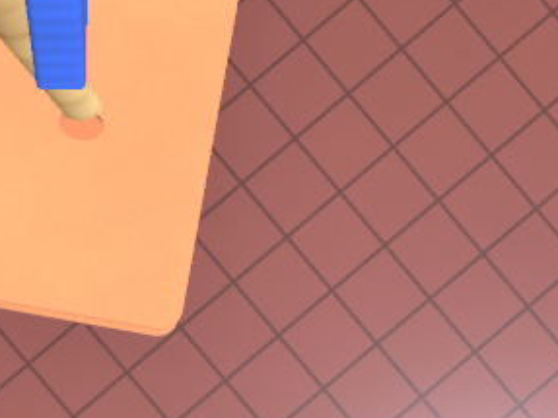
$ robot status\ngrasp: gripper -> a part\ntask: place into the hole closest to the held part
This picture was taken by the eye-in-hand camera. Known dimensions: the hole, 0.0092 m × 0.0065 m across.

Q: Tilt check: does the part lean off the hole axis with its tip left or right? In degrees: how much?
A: 13° right
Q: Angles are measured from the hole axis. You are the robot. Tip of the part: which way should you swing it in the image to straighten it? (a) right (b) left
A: b
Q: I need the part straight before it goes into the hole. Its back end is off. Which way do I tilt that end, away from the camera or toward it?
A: Toward the camera.
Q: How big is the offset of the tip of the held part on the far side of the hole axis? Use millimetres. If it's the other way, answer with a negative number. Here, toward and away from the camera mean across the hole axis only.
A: 0
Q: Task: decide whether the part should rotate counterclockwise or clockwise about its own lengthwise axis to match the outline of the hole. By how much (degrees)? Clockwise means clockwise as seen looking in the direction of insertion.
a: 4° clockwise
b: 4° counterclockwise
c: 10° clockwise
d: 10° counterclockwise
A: c
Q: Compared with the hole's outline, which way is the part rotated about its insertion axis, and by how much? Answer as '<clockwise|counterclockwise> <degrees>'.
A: counterclockwise 10
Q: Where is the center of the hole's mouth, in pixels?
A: [81, 124]
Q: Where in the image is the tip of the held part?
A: [82, 106]
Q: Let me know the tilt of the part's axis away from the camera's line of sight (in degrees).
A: 25
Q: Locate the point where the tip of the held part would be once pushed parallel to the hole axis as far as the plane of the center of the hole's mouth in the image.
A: [84, 122]
